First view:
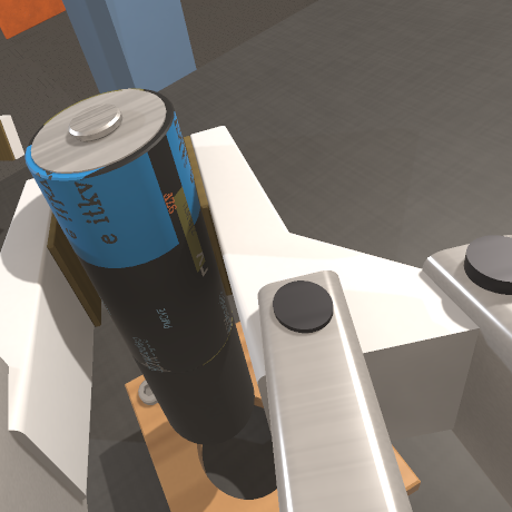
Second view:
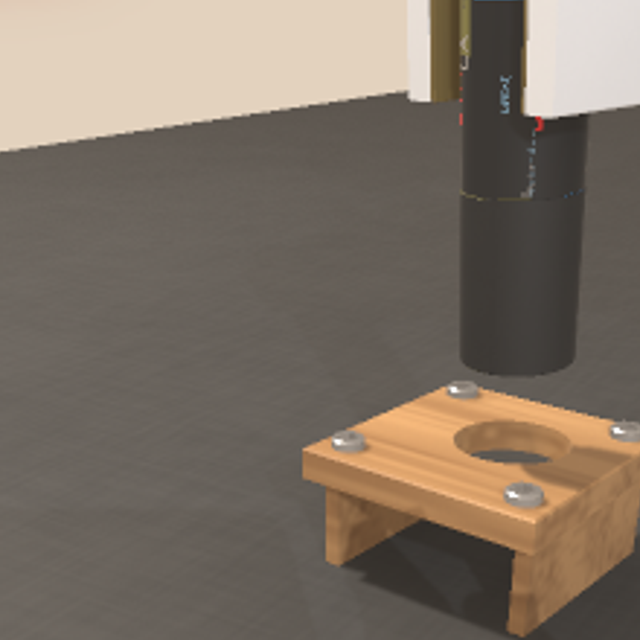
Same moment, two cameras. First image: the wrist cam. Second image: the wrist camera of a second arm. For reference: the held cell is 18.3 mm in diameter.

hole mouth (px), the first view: [243, 443]
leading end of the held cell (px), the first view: [208, 396]
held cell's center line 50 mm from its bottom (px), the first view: [135, 218]
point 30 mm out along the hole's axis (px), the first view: [219, 382]
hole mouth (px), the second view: [512, 441]
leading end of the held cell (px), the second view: [517, 358]
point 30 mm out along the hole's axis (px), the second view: [527, 262]
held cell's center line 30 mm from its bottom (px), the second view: [523, 158]
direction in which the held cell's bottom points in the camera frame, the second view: [0.05, 0.85, 0.53]
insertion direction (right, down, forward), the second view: [-0.01, 0.87, 0.50]
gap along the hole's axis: 16.2 mm
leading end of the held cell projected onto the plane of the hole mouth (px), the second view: [509, 453]
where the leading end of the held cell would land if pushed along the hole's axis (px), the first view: [222, 426]
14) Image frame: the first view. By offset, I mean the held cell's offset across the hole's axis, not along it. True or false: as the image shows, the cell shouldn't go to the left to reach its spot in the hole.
True
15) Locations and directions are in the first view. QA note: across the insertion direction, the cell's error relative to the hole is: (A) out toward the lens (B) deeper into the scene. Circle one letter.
B
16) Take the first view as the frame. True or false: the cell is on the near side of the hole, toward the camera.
False
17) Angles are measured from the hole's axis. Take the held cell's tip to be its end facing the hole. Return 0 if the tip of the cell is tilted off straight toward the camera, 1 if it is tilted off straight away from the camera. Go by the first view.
0
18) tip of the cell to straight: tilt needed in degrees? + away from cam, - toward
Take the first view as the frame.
+4°
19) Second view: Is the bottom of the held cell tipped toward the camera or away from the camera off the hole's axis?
away
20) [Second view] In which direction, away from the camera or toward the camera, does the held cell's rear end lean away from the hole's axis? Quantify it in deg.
toward, 2 degrees
